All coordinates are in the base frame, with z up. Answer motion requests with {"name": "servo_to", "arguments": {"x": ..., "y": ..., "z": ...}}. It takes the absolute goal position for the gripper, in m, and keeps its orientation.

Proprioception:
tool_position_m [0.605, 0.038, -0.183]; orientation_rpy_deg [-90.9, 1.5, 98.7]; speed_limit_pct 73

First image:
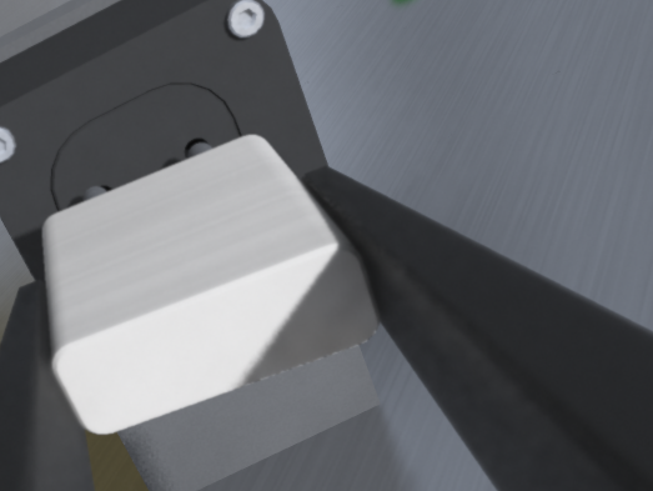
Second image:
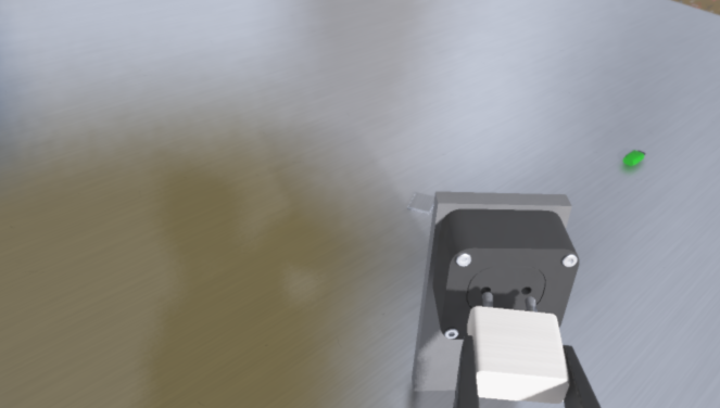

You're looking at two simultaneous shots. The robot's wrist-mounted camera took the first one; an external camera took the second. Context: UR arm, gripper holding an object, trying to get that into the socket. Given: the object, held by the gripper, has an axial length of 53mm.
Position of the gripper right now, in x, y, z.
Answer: [0.605, 0.038, -0.183]
